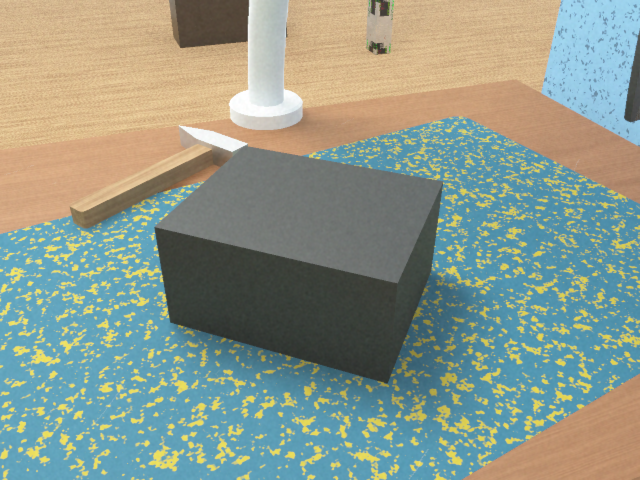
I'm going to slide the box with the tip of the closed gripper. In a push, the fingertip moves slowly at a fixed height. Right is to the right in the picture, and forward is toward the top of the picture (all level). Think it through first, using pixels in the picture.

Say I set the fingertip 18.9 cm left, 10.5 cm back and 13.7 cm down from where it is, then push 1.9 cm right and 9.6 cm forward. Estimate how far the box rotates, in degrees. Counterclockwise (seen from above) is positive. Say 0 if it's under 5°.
Center of mass: [308, 251]
Path: [335, 393] to [357, 295]
Looking along the push, its line passes 4.0 cm right of the center of mass.
Pushing on the right turns it counterclockwise.
Answer: 31
